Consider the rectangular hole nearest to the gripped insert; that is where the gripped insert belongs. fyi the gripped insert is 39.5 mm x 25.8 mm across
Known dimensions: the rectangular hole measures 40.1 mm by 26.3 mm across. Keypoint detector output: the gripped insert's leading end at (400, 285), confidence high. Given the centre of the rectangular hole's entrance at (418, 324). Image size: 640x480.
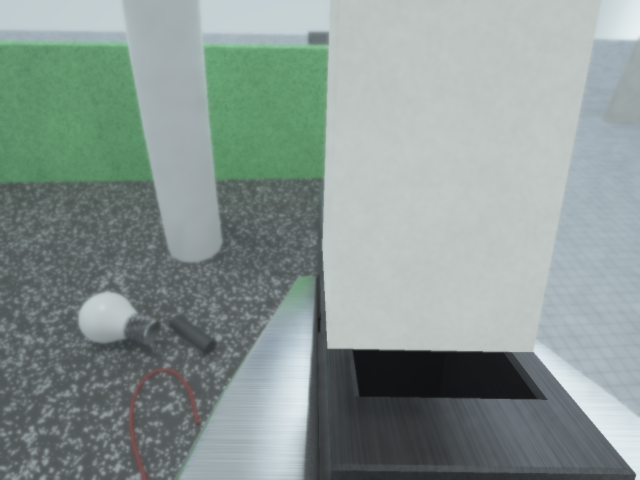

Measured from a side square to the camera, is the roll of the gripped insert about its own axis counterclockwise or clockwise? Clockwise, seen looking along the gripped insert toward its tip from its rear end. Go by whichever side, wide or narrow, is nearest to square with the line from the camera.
Counterclockwise
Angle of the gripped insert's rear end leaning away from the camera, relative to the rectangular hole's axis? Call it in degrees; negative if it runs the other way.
1
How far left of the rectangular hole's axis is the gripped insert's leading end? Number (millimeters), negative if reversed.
3.7
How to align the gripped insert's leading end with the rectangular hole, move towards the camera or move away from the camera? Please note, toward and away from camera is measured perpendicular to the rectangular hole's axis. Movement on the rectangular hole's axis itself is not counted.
Away
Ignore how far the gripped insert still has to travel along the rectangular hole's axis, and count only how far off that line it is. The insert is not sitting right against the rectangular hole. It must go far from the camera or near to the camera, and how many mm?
Far from the camera, by 7.2 mm.
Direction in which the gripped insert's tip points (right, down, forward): [-0.03, 0.96, 0.29]
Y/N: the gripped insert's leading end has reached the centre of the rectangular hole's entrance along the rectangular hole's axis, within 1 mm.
No
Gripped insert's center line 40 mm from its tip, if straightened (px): (425, 24)
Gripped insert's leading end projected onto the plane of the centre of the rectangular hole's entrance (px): (395, 341)
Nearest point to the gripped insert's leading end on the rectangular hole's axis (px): (424, 272)
